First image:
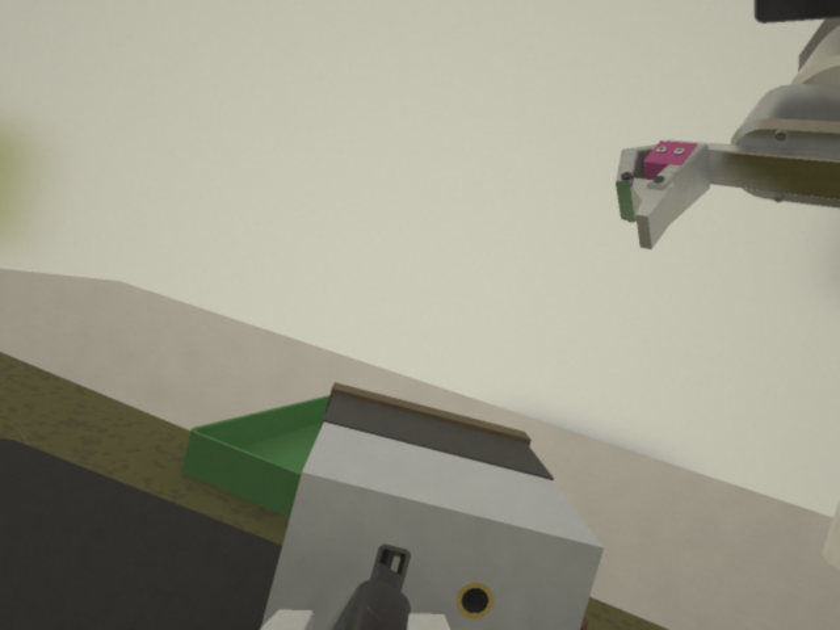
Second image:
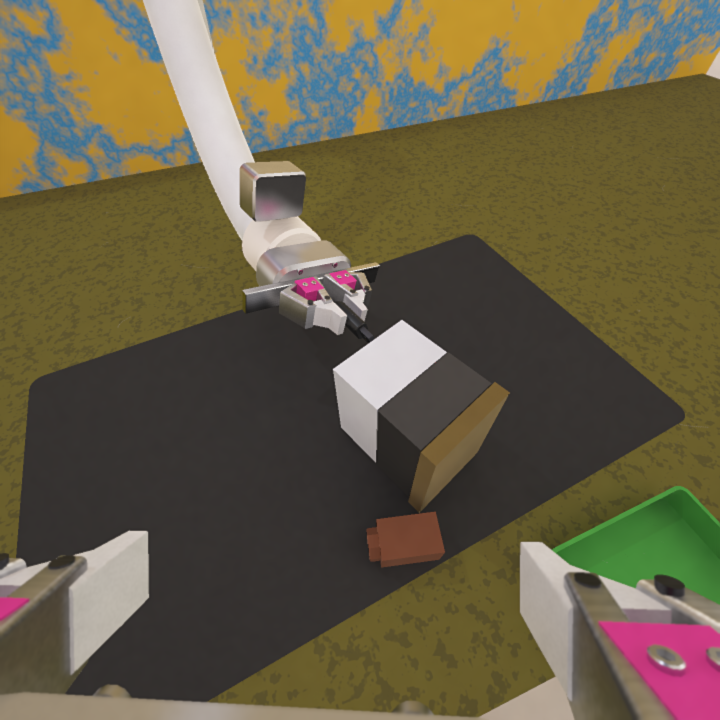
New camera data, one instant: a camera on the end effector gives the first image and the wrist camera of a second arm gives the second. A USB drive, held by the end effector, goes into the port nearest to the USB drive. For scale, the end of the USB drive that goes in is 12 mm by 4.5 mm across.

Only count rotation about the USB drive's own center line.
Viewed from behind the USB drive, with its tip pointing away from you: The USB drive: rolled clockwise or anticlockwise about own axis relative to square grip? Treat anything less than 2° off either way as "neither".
Clockwise
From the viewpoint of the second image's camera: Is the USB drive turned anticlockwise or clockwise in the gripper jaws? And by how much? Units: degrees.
Anticlockwise, 31°
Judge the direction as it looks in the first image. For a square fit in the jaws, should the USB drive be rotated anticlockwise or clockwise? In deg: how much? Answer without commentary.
Anticlockwise, 31°
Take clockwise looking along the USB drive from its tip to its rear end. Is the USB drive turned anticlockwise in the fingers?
Yes
